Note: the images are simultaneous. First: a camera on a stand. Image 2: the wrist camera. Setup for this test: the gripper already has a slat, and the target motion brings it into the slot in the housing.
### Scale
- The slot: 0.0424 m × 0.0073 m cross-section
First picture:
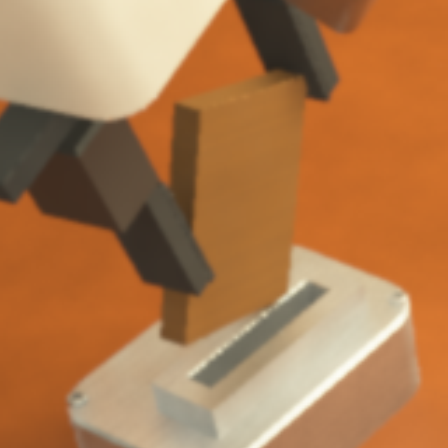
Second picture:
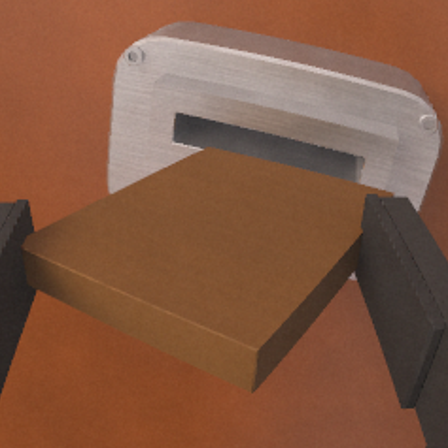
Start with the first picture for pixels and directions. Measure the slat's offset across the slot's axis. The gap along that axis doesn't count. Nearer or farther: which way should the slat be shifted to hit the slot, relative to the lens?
Farther
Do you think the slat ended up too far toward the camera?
Yes
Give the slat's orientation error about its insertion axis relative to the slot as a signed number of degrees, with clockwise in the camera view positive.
-9°
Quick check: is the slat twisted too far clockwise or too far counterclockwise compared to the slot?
counterclockwise
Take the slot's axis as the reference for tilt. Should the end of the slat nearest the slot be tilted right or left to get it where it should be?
right
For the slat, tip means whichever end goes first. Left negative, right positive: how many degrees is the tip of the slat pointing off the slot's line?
-15°
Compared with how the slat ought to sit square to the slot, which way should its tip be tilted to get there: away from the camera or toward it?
Away from the camera
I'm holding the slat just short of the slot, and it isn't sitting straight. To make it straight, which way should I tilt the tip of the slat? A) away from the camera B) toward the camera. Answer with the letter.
A
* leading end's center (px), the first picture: (226,316)
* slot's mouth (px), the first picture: (260,332)
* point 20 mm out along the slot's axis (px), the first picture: (246,264)
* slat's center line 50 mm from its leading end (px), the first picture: (241,107)
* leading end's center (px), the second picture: (294,182)
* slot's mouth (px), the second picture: (267,149)
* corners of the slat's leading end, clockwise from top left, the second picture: (208,146), (395,192), (389,225), (208,175)
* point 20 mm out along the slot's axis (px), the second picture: (253,187)
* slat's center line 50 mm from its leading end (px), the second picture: (137,295)
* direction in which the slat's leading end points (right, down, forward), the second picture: [0.63, -0.40, 0.67]
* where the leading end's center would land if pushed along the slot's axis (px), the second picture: (298,165)
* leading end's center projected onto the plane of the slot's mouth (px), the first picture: (232,346)
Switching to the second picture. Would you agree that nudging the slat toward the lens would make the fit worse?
No
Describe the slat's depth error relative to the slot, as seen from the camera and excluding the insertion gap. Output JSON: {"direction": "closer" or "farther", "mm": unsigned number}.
{"direction": "farther", "mm": 1.6}
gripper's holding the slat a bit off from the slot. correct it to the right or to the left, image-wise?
to the left
